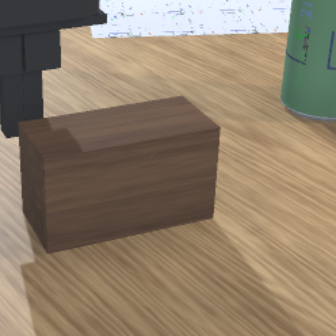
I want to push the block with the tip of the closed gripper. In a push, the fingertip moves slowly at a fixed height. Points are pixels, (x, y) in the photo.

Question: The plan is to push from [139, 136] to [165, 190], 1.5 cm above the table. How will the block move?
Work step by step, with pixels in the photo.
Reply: In the photo, it goes mostly down.
The center of mass is at [117, 171]. Projected to the push's height, it's at [117, 194].
The push's line passes right of the center of mass.
Pushing down, right of the center of mass, turns it clockwise.
Answer: It slides, and turns clockwise by about 30° (seen from above).
